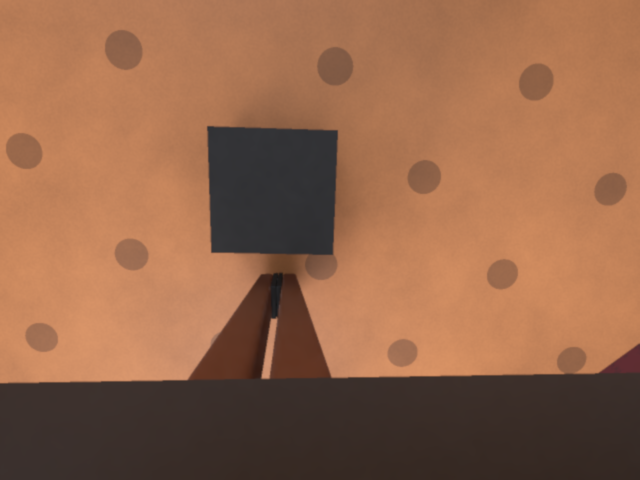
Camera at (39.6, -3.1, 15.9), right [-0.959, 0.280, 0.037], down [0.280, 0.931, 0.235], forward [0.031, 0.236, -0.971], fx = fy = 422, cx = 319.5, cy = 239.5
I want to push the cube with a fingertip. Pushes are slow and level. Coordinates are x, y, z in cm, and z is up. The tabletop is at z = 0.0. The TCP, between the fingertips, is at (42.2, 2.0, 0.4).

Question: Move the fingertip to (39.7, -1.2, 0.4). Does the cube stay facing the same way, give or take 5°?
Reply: No
